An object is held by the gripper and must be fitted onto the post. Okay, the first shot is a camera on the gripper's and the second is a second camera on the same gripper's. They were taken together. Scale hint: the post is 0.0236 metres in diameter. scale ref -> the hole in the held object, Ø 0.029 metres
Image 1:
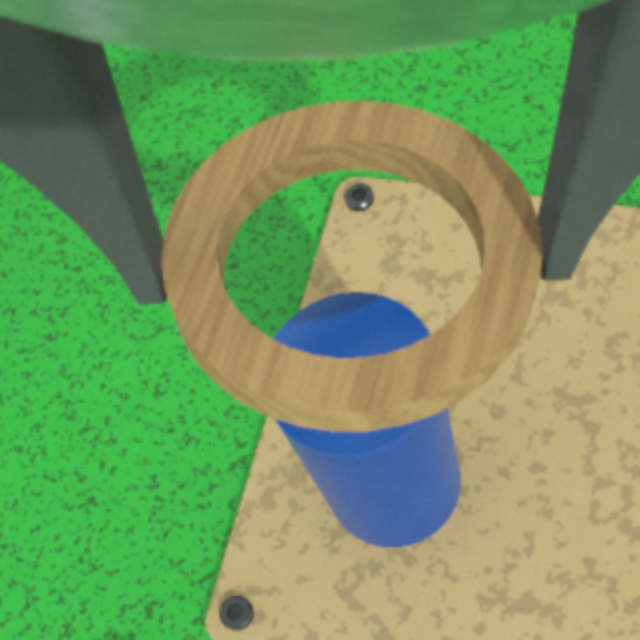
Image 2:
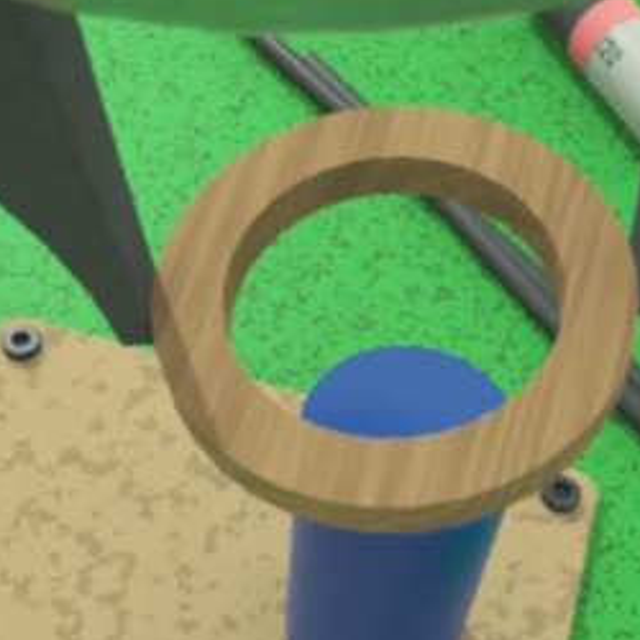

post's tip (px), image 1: (348, 370)
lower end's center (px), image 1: (351, 269)
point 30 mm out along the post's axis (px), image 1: (300, 248)
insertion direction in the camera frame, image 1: [0.19, 0.38, 0.91]
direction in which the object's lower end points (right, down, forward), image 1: [0.05, 0.45, 0.89]
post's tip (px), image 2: (411, 435)
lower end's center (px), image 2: (394, 322)
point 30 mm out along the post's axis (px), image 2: (452, 235)
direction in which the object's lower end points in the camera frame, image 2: [0.05, 0.45, 0.89]
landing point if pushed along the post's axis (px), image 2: (373, 453)
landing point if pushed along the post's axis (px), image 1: (377, 351)

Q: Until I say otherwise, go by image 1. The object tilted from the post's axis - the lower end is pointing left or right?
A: left

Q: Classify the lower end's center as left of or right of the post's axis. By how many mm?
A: right, 4.4 mm

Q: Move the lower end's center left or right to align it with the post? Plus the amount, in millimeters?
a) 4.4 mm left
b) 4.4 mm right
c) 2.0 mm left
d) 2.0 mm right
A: a

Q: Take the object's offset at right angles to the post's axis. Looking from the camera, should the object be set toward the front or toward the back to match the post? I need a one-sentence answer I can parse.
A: It should be set toward the front.

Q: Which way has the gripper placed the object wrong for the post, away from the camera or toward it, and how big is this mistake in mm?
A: Away from the camera, 1.1 mm.

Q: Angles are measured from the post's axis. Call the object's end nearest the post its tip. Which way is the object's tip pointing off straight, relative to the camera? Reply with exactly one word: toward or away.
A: toward

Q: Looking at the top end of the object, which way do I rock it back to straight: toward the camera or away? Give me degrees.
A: Toward the camera, 2°

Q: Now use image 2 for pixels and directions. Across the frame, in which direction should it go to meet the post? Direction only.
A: right
